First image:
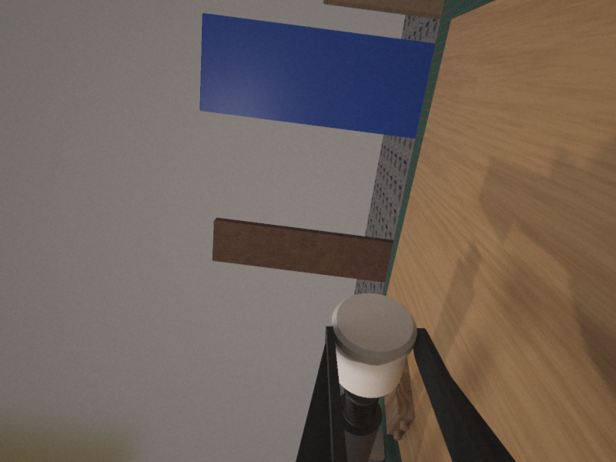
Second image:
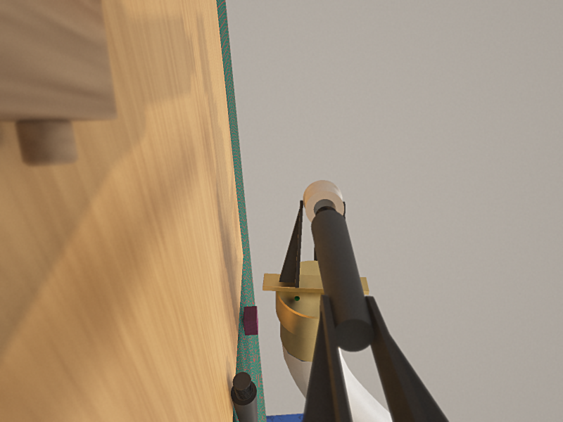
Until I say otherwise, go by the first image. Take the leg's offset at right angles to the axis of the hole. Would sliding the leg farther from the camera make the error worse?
Yes
